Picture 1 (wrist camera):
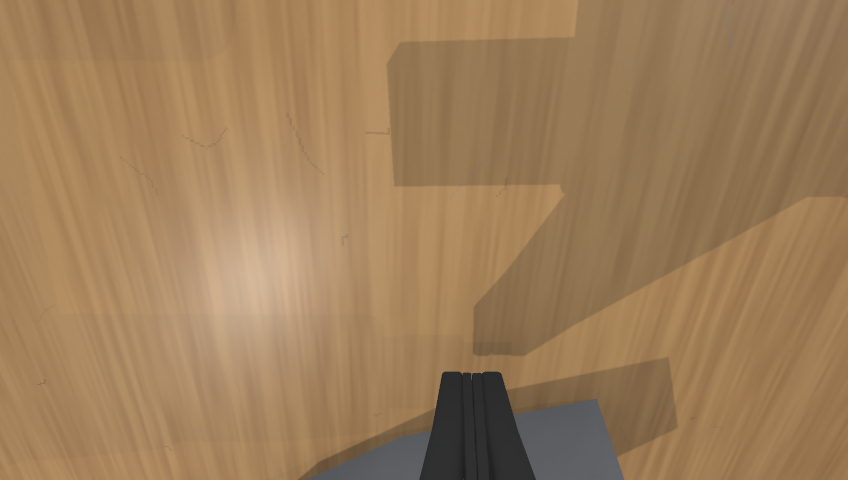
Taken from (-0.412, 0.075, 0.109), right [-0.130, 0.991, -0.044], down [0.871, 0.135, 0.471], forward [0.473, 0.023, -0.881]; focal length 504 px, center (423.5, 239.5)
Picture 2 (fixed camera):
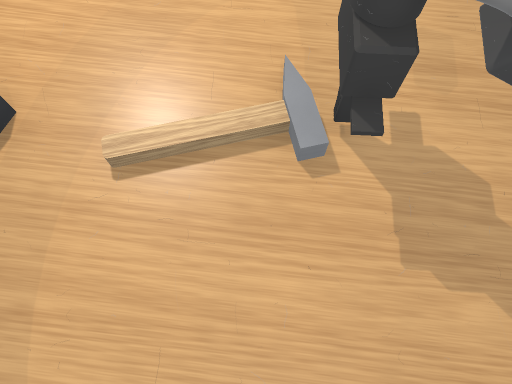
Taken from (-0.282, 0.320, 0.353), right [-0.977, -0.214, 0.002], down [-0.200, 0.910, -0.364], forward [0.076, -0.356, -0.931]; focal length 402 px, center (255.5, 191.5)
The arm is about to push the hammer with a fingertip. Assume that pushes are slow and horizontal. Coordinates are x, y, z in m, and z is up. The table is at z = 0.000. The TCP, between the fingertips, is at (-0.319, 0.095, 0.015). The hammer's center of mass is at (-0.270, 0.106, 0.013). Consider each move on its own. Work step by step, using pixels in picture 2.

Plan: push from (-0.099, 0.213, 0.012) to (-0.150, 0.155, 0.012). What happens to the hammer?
Center of mass: (290, 116)
Path: (86, 180) to (157, 137)
Looking along the push, its line passes 0.058 m left of the center of mass.
Pushing on the left turns it clockwise.
Answer: It slides, and turns clockwise by about 10° (seen from above).

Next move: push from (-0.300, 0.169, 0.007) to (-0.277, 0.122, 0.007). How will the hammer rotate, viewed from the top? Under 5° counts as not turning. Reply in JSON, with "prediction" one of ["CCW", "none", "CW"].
Center of mass: (290, 116)
Path: (308, 183) to (293, 135)
Looking along the push, its line passes 0.001 m left of the center of mass.
That leaves almost no lever to turn it.
Answer: {"prediction": "none"}

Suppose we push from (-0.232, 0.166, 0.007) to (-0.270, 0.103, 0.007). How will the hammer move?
Center of mass: (290, 116)
Path: (238, 165) to (290, 117)
Looking along the push, its line passes 0.001 m left of the center of mass.
The fingertip meets that side 57° from head-on, so it slides along it, and the force ends up left of the center of mass.
That turns it clockwise.
Answer: It slides, and turns clockwise by about 15° (seen from above).

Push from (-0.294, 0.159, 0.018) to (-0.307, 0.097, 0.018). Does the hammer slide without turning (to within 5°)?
Center of mass: (290, 116)
Path: (305, 167) to (330, 113)
Looking along the push, its line passes 0.034 m right of the center of mass.
Pushing on the right turns it counterclockwise.
Answer: No

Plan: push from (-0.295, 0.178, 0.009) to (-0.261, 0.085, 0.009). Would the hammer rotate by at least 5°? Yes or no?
Center of mass: (290, 116)
Path: (302, 190) to (285, 99)
Looking along the push, its line passes 0.001 m left of the center of mass.
That leaves almost no lever to turn it.
Answer: No
